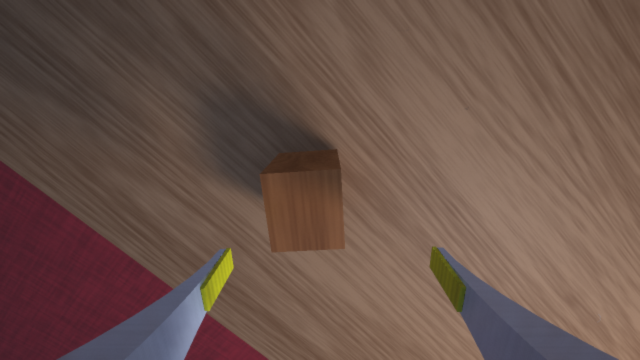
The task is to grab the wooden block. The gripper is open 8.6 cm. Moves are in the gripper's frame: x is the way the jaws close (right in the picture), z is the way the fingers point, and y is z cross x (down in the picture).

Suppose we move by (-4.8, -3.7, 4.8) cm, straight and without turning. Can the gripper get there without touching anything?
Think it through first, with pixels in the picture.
Path of the gripper's tip: (330, 257) to (245, 152)
Height above the table: 7.1 cm to 2.3 cm
After 6.0 cm, a finger hits the wooden block at (341, 189).
Answer: No
